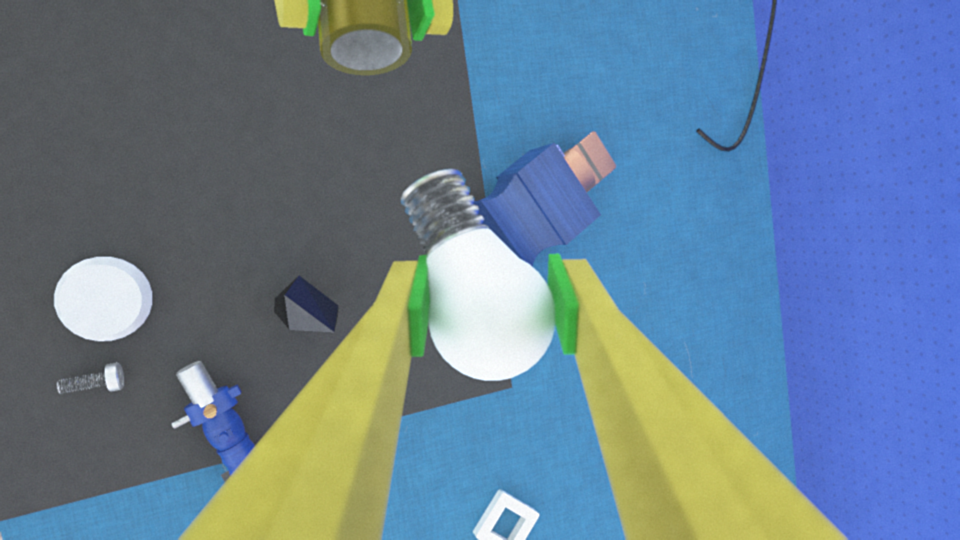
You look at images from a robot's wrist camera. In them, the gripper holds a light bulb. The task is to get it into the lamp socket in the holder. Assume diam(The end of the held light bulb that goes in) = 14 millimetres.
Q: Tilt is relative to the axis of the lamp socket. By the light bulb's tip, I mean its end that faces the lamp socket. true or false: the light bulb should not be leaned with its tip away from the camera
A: true
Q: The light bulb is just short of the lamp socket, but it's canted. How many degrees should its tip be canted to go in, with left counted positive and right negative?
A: -17°
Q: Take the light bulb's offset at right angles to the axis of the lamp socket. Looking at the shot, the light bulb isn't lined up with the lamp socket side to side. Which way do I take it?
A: Left
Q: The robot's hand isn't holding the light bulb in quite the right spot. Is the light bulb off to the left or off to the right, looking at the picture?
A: It's off to the right.
